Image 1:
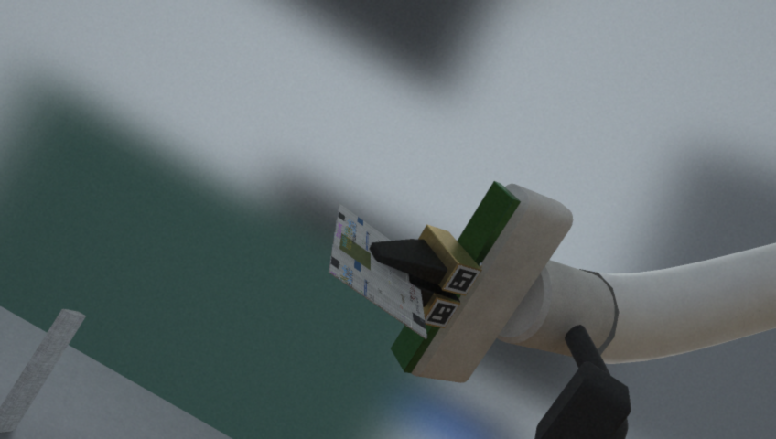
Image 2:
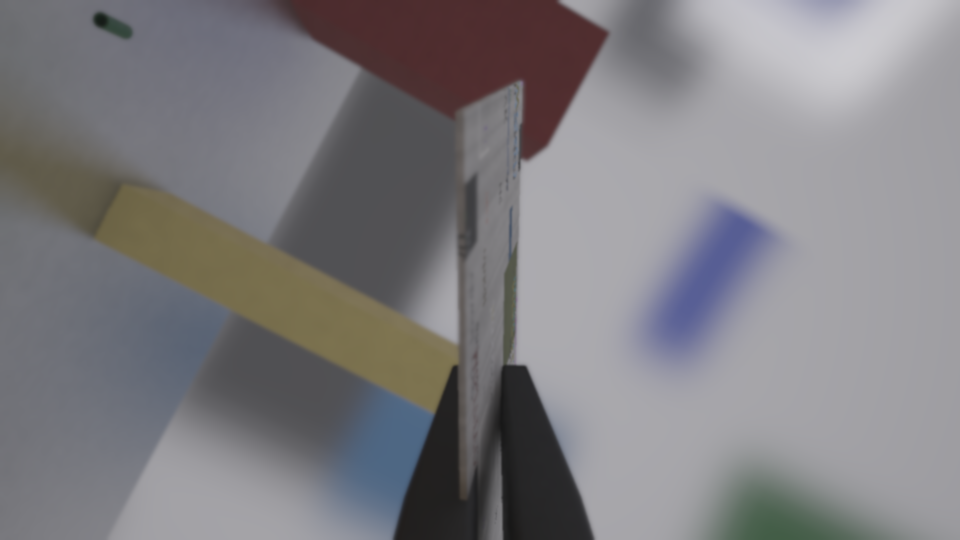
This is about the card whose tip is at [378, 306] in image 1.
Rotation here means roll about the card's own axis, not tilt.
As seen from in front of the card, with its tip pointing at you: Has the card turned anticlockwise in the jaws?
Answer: No
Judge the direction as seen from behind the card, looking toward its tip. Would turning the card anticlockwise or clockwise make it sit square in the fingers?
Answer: Clockwise
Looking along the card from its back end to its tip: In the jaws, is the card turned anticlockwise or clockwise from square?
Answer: Anticlockwise
